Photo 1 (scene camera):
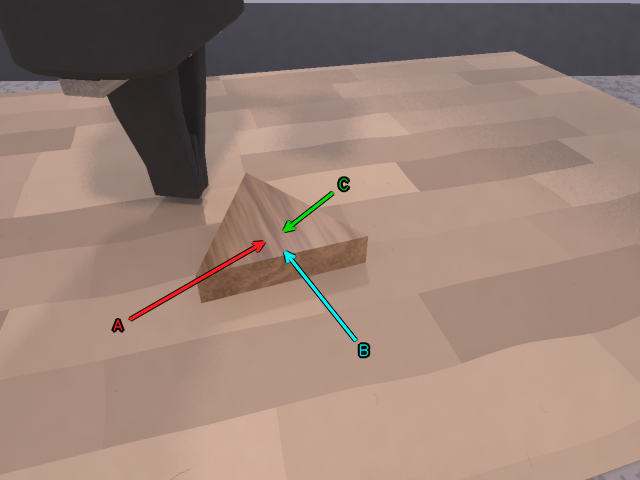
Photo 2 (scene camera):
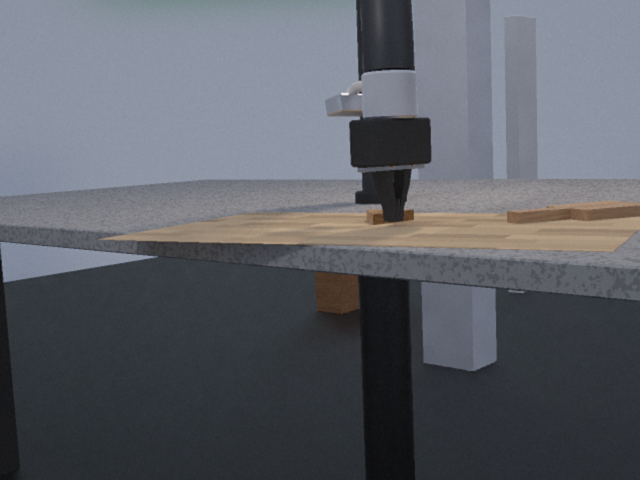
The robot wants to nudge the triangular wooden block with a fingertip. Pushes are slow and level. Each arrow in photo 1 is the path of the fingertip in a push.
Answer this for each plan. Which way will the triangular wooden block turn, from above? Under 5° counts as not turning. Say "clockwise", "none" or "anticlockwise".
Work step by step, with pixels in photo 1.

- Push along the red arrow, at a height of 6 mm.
Center of mass: (271, 235)
Path: (130, 318) to (262, 243)
The line of the push goes through the center of mass.
The fingertip meets that side 52° from head-on, so it slides along it, and the force ends up right of the center of mass.
That turns it counterclockwise.
Answer: anticlockwise
